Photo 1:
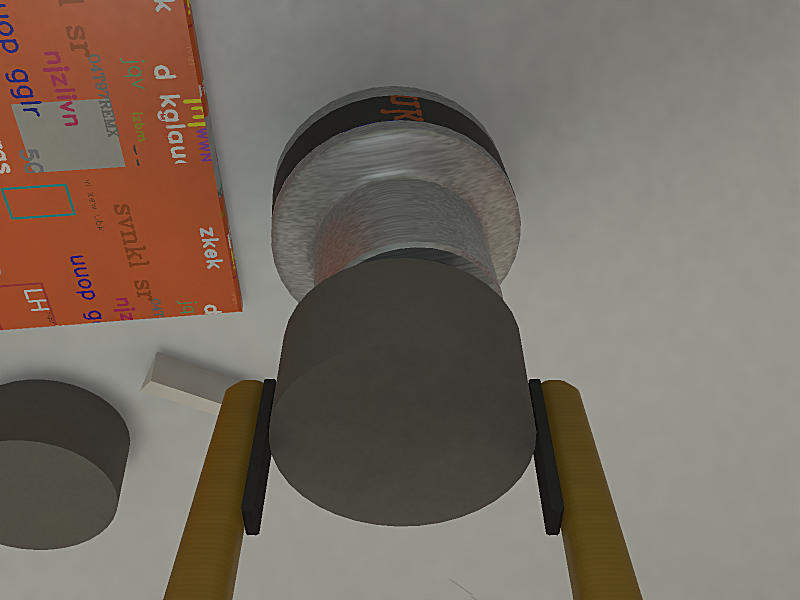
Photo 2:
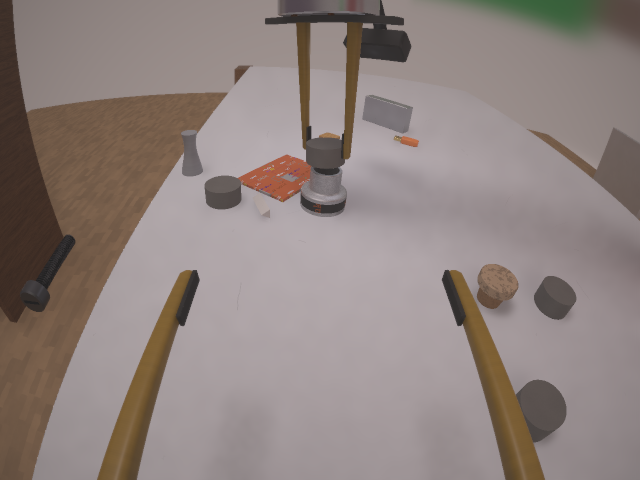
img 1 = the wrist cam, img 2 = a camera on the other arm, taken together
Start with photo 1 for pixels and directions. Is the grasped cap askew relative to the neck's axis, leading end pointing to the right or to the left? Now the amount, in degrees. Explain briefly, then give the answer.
Leading end at (402, 353)
10 mm back along its center line: (402, 401)
If it were straight, that would be at (409, 400)
The difference has a component of 6.8 px to the left
At about 7.12 px/mm, that's 6.8 / 7.12 = 1.0 mm
Its back end leans asin(1.0 / 10) = 6° that way, so its leading end points to the right
Answer: Right, 6°
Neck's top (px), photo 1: (410, 322)
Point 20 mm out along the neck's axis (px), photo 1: (426, 415)
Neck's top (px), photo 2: (326, 169)
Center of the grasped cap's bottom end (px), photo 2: (325, 161)
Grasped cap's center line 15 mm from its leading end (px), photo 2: (325, 146)
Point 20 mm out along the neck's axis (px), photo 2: (328, 149)
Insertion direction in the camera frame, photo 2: [-0.09, 0.79, 0.61]
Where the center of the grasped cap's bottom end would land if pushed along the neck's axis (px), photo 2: (324, 168)
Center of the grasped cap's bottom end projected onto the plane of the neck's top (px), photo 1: (397, 323)

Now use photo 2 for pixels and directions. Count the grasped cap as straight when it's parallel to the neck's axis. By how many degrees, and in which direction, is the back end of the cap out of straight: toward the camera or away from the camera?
3°, away from the camera

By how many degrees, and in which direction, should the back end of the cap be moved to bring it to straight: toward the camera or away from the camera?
3°, toward the camera
